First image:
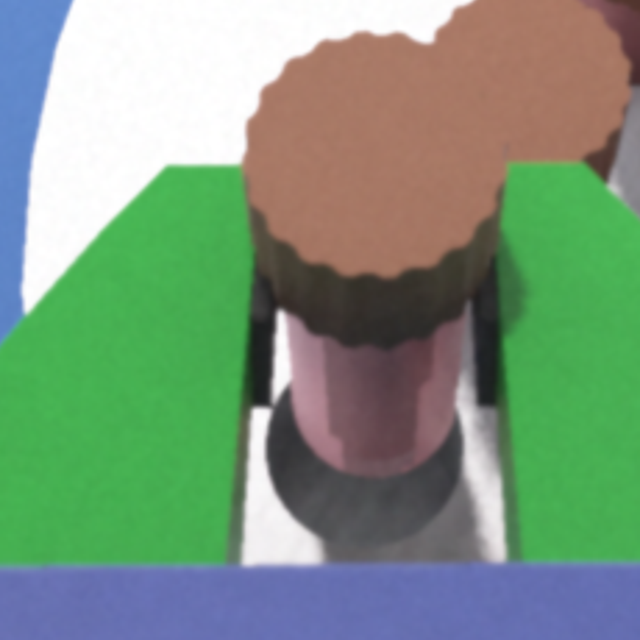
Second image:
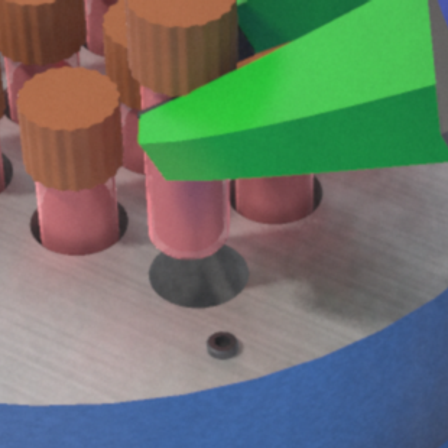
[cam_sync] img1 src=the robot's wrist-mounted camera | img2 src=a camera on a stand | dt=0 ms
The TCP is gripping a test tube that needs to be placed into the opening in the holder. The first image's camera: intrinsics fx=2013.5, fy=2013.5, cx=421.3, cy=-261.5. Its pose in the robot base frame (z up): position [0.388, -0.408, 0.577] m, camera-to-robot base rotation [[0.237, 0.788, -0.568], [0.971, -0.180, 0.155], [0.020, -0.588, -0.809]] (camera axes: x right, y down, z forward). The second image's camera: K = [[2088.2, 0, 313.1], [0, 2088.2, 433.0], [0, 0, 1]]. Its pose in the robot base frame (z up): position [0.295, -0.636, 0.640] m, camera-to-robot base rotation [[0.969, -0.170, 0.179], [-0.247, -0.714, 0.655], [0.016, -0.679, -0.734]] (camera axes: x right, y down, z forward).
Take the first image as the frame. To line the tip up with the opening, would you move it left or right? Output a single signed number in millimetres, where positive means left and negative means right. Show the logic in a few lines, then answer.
Tip at (375, 397), opening at (364, 443)
Gap along the axis ≈ 7.4 mm
Pushed straight in, it lands at (375, 427)
Its miss has a component of 10.6 px right
Scale that way ≈ 12.63 px/mm
Offset = 10.6 / 12.63 = 0.8 mm
=> 0.8
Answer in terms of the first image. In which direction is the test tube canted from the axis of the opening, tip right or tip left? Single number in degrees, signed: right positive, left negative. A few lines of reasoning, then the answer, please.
Tip at (375, 397)
30 mm back along its center line: (375, 246)
If it were straight, that would be at (375, 246)
The difference has a component of 0.6 px left
At about 15.54 px/mm, that's 0.6 / 15.54 = 0.0 mm
Its tail end leans asin(0.0 / 30) = 0° that way
=> 0
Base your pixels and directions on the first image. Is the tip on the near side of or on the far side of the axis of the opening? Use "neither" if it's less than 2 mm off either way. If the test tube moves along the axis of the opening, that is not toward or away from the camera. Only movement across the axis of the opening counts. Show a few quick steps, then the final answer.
The first image: tip at (375, 397), opening at (364, 443)
The second image: tip at (189, 234), opening at (198, 273)
Let g be the gap along the axis, d the offset away from the first image's camera, and s the offset to the right in the first image
s ≈ 0.8 mm
In the first image it looks 3.3 mm out along the axis: 0.29 g + 0.96 d - 0.01 s = 3.3
In the second image it looks 6.0 mm out along the axis: 0.73 g + 0.02 d + 0.68 s = 6.0
Solving: g = 7.4 mm, d = 1.2 mm
=> neither
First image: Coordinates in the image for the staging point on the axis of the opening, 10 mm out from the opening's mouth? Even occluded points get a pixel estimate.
(364, 402)
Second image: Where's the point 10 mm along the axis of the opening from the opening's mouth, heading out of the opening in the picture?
(197, 225)
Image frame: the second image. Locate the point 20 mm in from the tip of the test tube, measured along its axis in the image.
(185, 133)
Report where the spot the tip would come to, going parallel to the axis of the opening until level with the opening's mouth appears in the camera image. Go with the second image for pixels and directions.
(190, 270)
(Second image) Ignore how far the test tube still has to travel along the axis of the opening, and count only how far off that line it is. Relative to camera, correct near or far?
Near
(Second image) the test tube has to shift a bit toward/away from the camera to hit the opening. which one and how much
toward, 0.9 mm
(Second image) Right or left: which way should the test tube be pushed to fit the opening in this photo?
It should be pushed to the right.
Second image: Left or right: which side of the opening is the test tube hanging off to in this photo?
left
